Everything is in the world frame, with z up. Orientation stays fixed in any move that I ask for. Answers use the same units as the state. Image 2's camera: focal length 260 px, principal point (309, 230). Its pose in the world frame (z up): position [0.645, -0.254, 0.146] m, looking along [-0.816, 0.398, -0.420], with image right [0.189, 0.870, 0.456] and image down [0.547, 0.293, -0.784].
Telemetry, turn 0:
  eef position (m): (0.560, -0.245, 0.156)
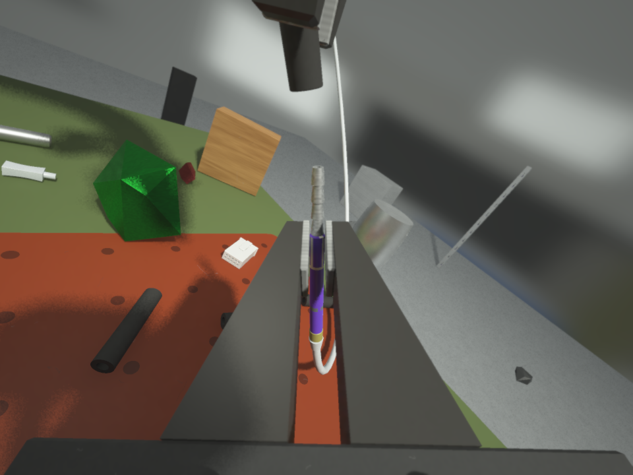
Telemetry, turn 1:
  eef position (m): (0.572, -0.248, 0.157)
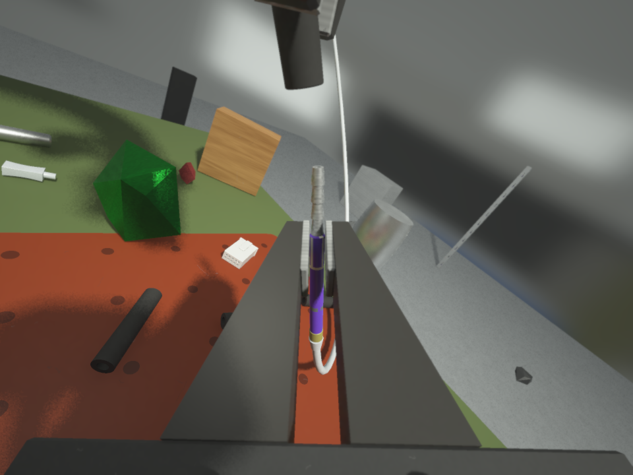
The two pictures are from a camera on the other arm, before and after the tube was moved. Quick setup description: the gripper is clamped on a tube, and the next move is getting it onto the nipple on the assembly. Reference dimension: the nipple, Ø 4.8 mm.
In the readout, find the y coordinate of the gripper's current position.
-0.248 m
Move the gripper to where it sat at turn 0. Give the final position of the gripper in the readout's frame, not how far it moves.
(0.560, -0.245, 0.156)
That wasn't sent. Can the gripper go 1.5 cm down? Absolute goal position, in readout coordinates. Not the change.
(0.572, -0.248, 0.142)
